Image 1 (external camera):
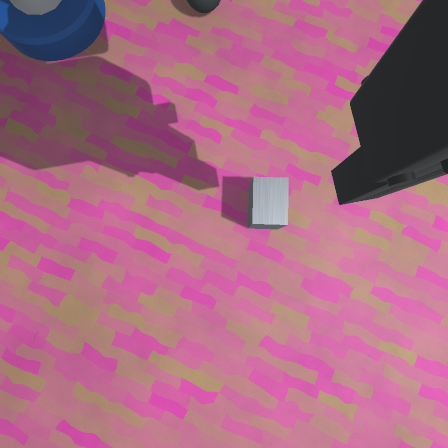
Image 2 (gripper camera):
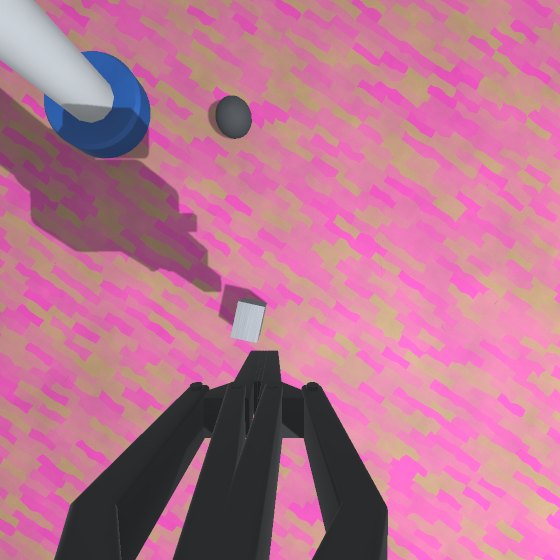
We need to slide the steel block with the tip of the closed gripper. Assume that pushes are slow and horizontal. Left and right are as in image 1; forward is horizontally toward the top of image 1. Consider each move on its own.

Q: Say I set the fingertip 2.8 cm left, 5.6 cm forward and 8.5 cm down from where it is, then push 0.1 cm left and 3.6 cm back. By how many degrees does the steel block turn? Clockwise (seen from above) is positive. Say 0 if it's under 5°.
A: -14

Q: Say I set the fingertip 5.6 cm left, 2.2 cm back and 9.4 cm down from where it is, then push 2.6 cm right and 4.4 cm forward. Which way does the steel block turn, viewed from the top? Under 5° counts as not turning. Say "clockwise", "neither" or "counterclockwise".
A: clockwise
